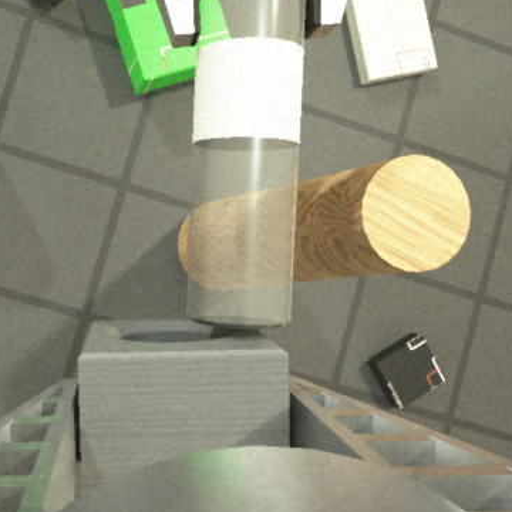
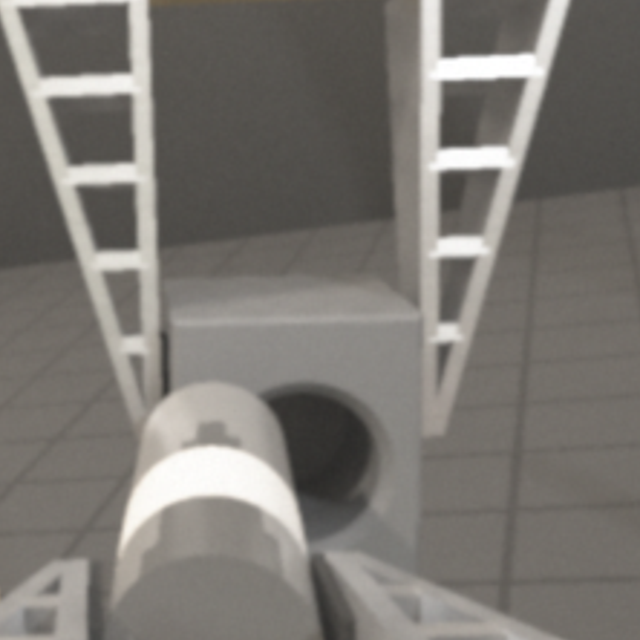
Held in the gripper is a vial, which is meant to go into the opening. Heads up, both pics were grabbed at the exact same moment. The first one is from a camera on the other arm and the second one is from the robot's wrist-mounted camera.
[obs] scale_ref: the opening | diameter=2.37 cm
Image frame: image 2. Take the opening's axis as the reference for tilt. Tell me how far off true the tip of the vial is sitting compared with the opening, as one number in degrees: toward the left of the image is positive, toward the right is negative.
-3°
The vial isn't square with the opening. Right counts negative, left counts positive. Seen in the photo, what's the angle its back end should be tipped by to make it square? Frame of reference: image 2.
-3°
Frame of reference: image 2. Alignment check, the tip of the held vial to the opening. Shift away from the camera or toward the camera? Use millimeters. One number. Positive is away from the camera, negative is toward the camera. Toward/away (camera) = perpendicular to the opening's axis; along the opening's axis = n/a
8.3
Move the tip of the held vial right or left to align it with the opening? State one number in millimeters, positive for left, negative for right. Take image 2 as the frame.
-11.6
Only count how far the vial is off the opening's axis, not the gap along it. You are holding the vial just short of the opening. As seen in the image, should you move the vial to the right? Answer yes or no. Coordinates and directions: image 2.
Yes
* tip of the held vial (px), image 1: (237, 322)
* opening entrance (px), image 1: (169, 330)
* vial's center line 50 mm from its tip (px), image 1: (247, 75)
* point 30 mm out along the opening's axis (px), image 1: (166, 189)
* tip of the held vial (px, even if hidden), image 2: (212, 449)
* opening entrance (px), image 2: (302, 472)
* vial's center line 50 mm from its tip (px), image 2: (212, 573)
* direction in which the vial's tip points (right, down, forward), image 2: [0.09, -0.19, 0.98]
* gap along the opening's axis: 2.2 mm
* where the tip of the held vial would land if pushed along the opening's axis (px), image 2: (211, 445)
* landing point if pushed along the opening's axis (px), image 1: (237, 332)
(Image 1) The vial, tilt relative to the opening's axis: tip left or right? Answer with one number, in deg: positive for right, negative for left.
-3
